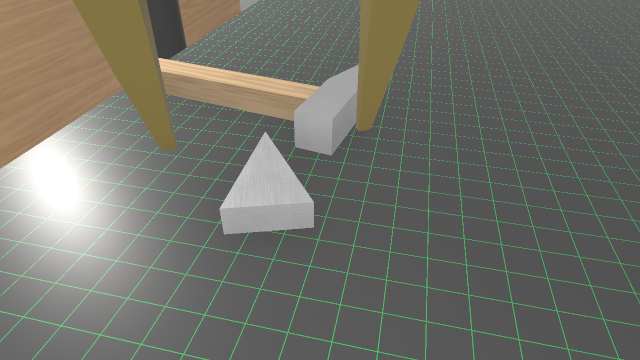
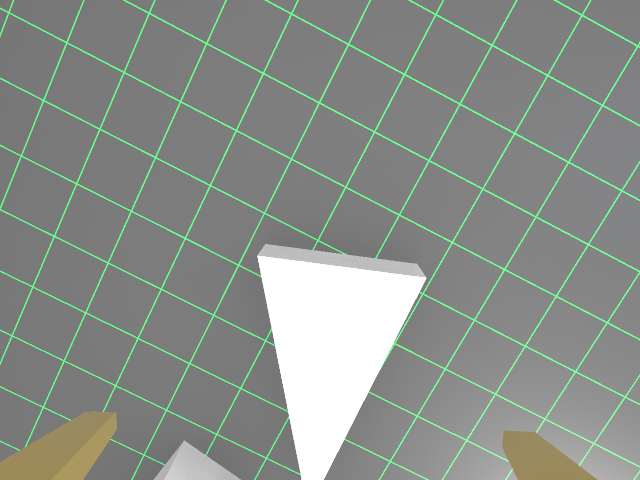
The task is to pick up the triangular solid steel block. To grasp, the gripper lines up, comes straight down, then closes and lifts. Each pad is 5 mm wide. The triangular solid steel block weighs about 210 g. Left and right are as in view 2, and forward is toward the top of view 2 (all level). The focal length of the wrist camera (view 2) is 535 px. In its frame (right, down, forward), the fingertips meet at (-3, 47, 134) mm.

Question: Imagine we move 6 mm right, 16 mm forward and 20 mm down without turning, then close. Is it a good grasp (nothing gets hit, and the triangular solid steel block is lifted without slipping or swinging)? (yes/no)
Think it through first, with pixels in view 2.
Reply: Open fingertips: (160, 331) and (504, 345)
Their height above the table: 11 mm
Way in: clear.
The fingers overlap it by 5 mm from their tips.
Width at the pads: 32 mm
Once gripped, the pads press on it about 15° from head-on.
Weight: about 210 g
Center of mass: (330, 341), 2 mm horizontally from the middle of where it's gripped
The pads can hold that.
Answer: yes

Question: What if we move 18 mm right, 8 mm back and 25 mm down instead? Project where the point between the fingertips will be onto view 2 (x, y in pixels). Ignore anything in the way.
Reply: (374, 410)

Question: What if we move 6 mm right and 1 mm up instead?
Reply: (333, 432)

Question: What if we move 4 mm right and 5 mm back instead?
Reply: (324, 446)

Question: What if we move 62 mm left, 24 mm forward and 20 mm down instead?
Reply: (91, 310)
